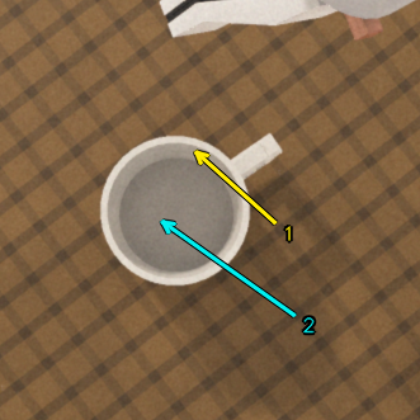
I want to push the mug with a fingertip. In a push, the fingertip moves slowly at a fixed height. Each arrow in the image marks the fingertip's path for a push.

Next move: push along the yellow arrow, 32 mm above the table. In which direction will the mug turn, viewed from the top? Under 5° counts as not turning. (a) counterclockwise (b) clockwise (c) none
a
